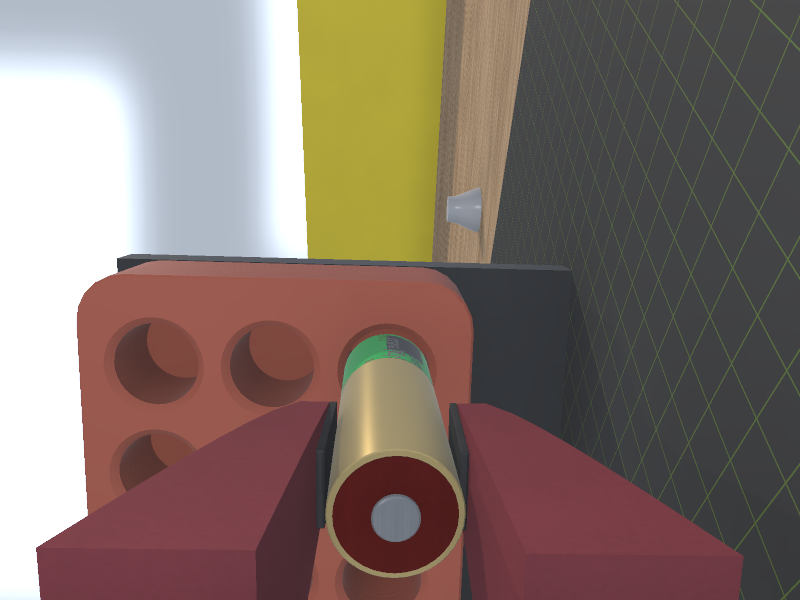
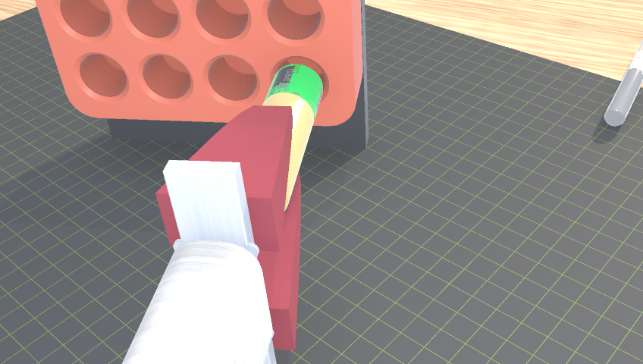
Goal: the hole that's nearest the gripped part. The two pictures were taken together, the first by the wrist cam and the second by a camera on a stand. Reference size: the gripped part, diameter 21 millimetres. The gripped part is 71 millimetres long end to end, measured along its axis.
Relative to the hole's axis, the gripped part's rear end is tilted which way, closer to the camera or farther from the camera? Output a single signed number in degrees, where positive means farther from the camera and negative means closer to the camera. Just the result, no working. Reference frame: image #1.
1

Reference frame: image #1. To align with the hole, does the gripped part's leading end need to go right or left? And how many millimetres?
0.1 mm right
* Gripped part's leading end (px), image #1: (386, 374)
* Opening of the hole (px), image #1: (387, 372)
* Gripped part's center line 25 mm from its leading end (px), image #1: (388, 409)
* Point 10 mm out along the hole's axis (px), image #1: (386, 384)
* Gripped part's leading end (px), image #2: (298, 85)
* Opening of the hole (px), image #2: (299, 83)
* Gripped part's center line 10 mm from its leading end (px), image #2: (293, 99)
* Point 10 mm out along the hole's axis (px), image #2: (294, 95)
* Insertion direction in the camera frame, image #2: [0.16, -0.61, 0.77]
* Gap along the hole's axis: 2.4 mm
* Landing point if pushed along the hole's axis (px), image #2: (299, 82)
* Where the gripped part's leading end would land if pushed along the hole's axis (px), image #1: (386, 371)
